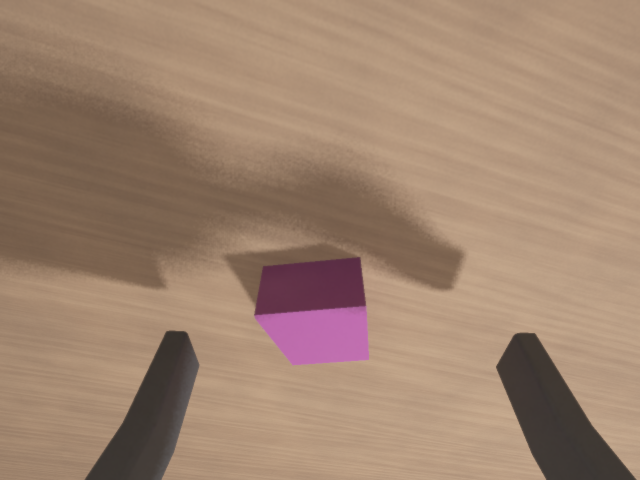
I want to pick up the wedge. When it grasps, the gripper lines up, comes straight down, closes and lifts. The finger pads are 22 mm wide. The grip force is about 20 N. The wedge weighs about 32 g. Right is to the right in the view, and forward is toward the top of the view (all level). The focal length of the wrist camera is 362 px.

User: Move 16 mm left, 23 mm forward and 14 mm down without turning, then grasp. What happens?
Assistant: It slips out as the fingers close.
